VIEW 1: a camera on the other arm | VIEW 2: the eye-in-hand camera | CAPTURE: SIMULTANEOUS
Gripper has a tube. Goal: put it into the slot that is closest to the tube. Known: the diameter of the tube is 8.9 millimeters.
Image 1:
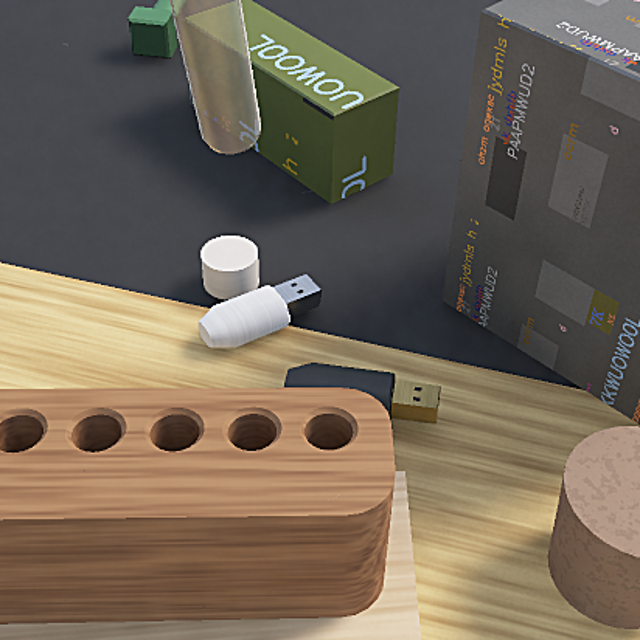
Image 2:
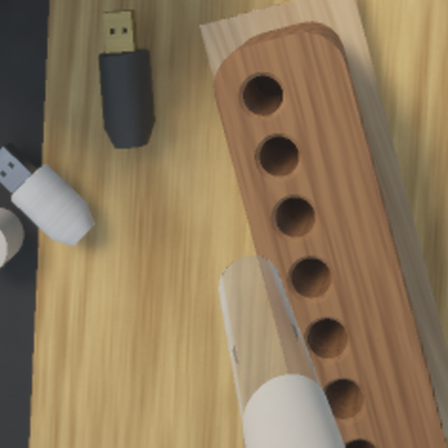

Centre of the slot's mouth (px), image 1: (252, 428)
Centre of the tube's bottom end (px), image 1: (232, 133)
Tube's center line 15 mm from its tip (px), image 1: (216, 54)
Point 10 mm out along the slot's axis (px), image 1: (250, 394)
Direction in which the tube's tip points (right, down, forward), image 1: [0.02, 0.51, 0.86]
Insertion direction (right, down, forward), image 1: [-0.05, 0.70, 0.71]
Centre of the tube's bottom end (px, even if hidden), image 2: (248, 282)
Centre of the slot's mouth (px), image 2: (278, 157)
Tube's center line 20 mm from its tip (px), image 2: (270, 359)
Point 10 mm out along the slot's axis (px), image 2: (275, 169)
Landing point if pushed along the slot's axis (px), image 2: (284, 157)
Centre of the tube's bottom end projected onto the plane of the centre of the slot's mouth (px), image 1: (250, 433)
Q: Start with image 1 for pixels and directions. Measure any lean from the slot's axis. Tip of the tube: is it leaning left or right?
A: Right.
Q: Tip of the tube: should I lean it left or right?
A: Left.
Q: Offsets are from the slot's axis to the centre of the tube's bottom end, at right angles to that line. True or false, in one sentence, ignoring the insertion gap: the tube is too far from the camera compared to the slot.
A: False, it is not too far from the camera.
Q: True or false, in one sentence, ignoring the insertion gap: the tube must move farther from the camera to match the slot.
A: True, it must move farther from the camera.
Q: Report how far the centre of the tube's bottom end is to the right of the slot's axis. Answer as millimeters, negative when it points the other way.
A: -0.5
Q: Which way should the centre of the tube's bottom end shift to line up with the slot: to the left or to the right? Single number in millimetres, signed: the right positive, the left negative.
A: 0.5
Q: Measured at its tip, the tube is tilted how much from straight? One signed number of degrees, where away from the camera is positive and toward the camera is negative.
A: +13°
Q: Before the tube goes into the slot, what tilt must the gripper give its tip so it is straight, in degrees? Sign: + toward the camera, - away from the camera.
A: +13°
